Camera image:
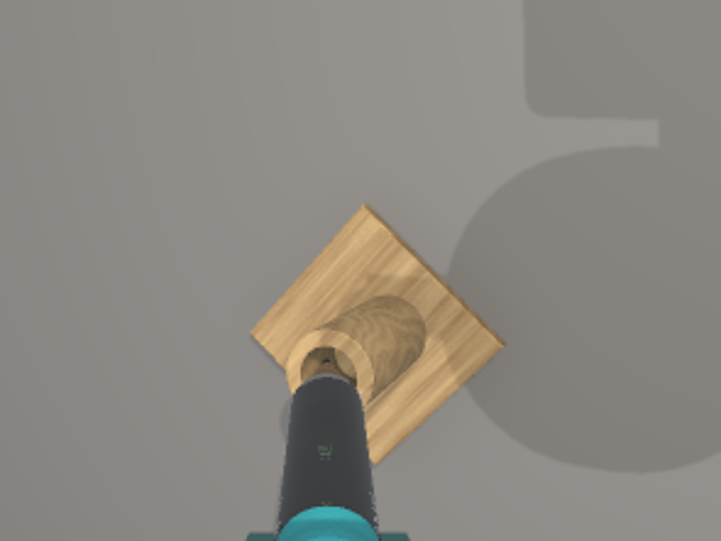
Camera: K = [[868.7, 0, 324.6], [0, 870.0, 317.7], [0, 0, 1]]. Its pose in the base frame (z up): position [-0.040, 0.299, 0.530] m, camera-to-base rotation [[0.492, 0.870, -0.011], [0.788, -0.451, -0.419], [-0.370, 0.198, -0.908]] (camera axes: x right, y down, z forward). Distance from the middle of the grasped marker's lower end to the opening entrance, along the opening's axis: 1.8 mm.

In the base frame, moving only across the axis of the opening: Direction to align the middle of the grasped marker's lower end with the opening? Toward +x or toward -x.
+x
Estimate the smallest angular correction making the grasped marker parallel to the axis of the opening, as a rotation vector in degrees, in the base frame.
[18, -12, 0]
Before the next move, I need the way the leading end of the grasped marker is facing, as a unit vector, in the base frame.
[-0.21, -0.31, -0.93]
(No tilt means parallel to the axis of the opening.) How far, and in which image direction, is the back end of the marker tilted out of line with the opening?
22° to the right
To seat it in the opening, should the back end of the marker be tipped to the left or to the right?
left
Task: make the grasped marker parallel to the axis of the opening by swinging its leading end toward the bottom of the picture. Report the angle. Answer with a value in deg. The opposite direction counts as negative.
+1
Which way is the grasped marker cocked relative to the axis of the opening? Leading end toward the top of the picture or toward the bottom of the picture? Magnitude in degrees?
1° up
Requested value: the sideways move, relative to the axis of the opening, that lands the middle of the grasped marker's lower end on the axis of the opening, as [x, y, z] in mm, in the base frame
[3.7, -2.5, 0.0]
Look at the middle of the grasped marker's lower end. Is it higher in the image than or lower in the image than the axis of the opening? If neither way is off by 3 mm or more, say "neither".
Higher
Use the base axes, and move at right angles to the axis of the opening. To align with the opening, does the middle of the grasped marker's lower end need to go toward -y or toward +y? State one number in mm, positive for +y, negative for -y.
-2.5
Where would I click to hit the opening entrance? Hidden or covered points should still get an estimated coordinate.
(328, 376)
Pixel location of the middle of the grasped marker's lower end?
(326, 361)
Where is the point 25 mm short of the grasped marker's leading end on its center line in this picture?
(326, 390)
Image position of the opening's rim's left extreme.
(300, 372)
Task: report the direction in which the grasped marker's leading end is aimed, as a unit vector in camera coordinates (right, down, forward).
[0.00, -0.22, 0.97]
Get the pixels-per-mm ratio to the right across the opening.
3.5
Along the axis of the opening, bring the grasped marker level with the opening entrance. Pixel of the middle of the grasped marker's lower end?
(329, 359)
